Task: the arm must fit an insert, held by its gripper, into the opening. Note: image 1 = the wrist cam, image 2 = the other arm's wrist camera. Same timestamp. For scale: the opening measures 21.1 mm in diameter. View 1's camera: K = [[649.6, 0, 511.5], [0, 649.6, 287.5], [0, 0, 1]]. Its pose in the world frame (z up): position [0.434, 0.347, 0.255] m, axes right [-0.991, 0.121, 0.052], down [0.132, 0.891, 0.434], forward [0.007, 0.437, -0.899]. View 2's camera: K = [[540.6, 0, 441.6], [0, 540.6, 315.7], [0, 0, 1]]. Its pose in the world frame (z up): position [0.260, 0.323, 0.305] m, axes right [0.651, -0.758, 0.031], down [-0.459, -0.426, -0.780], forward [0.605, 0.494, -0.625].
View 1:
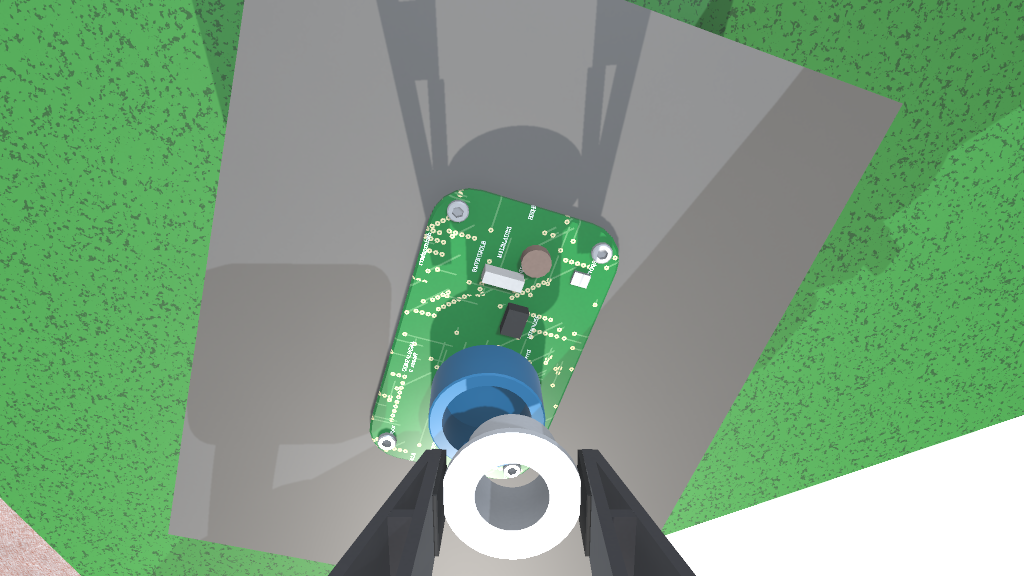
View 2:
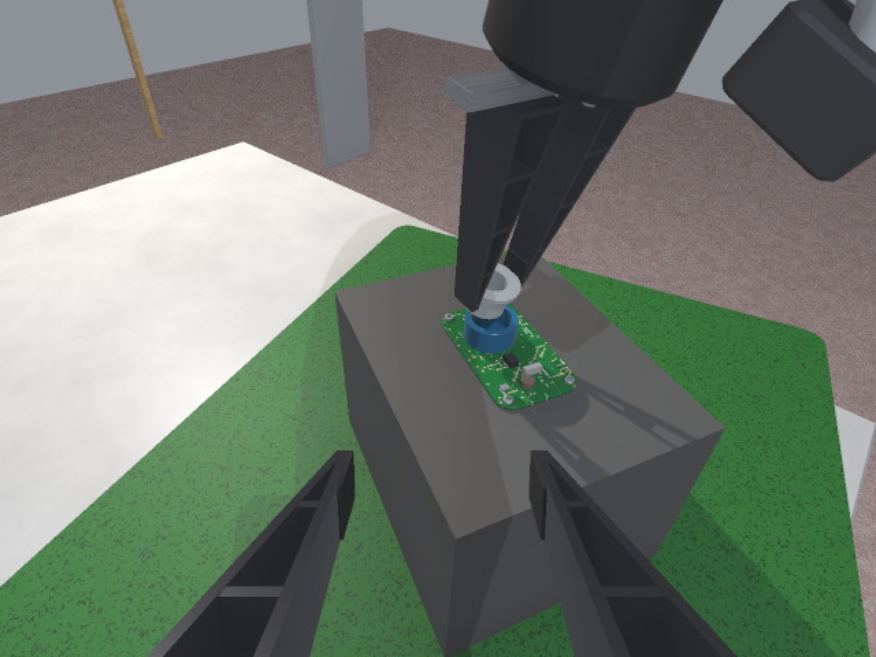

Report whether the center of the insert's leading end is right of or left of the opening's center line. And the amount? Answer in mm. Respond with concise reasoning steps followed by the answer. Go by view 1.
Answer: Leading end at (512, 457), opening at (487, 423)
Gap along the axis ≈ 10.1 mm
Pushed straight in, it lands at (509, 428)
Its miss has a component of 22.4 px right
Scale that way ≈ 4.24 px/mm
Offset = 22.4 / 4.24 = 5.3 mm
Answer: Right, 5.3 mm
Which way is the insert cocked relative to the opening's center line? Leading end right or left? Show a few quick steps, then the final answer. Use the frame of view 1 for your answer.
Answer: Leading end at (512, 457)
10 mm back along its center line: (512, 480)
If it were straight, that would be at (514, 489)
The difference has a component of 2.1 px left
At about 4.8 px/mm, that's 2.1 / 4.8 = 0.4 mm
Its tail end leans asin(0.4 / 10) = 2° that way, so its leading end points right
Answer: Right
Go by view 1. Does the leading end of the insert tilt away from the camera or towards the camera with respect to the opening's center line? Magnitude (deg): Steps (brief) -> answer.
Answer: If it were straight, the insert would be seen about 40° from end-on
It's seen about 28° from end-on
Its tail end leans 40 - 28 = 12° towards the camera, so its leading end points away from the camera
Answer: Away, 12°
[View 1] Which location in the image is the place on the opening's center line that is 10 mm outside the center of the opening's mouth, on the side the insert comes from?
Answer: (487, 451)
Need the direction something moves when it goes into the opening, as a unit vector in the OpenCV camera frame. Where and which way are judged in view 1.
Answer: [-0.05, -0.43, 0.90]
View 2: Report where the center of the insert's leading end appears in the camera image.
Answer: (483, 304)
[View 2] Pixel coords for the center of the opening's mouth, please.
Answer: (491, 317)
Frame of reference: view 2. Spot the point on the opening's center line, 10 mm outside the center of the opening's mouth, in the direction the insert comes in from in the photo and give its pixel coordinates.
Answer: (493, 301)
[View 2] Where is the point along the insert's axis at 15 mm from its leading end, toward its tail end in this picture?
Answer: (491, 282)
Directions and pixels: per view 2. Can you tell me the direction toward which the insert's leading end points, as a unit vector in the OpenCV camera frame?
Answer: [-0.21, 0.68, 0.70]
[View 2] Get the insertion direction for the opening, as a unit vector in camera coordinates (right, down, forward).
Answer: [-0.03, 0.78, 0.63]
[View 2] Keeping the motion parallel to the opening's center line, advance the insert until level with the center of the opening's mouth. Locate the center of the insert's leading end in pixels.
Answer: (482, 319)
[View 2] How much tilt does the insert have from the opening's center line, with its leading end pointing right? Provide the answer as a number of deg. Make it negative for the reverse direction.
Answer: -11
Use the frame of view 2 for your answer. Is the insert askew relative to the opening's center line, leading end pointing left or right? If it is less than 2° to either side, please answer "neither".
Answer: Left
